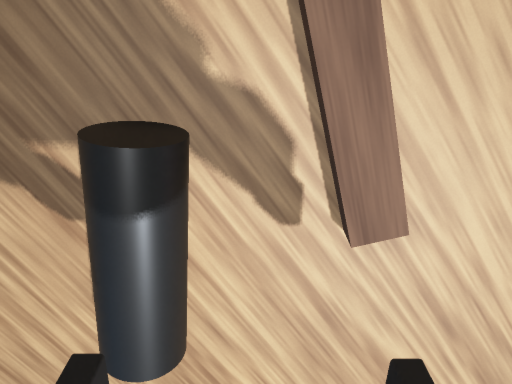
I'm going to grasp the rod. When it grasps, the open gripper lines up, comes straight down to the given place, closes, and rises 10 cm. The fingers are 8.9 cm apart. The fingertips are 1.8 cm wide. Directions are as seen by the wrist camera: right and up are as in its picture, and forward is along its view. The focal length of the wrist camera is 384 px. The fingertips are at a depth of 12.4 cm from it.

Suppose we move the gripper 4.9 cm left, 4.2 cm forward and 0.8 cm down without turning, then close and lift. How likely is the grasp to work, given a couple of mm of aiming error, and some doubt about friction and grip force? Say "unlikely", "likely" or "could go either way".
unlikely
